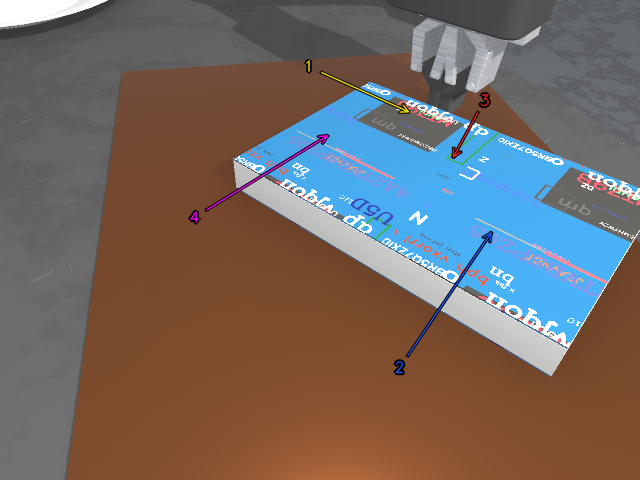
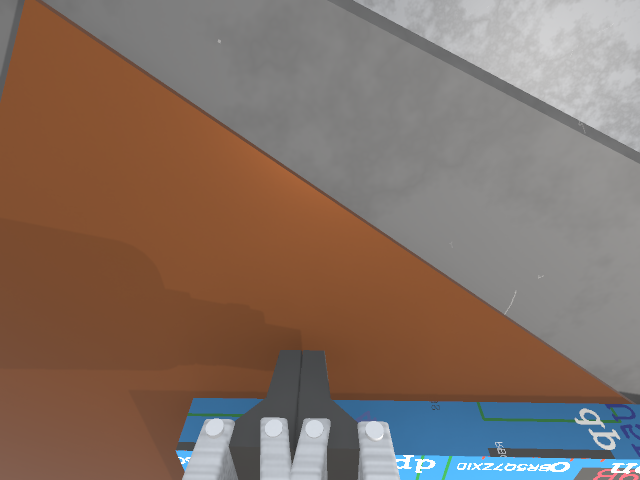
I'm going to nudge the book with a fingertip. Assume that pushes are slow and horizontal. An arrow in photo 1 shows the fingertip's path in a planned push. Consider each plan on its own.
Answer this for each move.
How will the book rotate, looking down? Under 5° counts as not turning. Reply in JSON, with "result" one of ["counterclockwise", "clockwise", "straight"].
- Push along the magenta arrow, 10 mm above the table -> {"result": "clockwise"}
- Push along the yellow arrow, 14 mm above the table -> {"result": "clockwise"}
